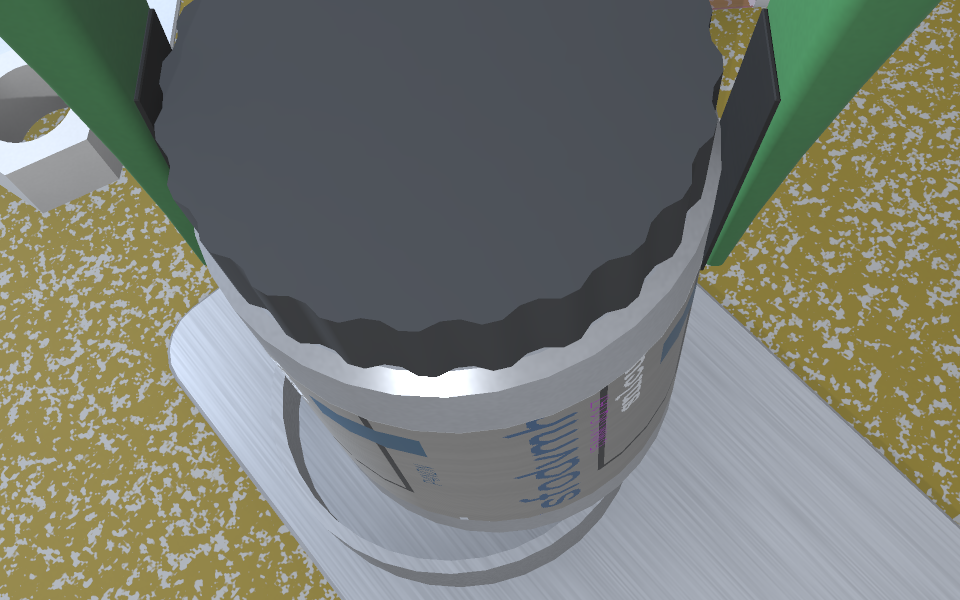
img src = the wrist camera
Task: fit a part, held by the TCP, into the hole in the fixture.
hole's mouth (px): [453, 383]
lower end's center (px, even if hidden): [498, 361]
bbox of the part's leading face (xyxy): [340, 220, 660, 522]
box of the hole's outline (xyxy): [282, 230, 627, 559]
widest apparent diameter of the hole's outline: 348 px
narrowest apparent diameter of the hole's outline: 325 px
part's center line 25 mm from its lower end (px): [485, 303]
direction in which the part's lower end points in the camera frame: [0.10, 0.41, 0.91]

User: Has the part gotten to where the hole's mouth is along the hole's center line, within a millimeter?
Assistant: no
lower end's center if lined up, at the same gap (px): [447, 367]
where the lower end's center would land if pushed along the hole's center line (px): [502, 377]
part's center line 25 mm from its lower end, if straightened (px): [485, 303]
